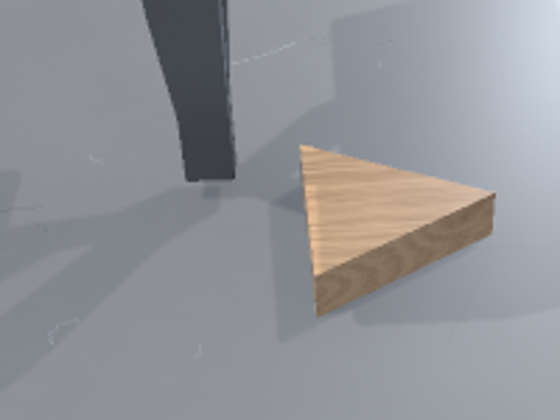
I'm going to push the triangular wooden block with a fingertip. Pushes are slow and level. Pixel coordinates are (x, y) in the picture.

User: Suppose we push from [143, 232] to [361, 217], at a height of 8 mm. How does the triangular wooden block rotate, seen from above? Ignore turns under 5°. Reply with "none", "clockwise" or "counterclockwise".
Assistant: none
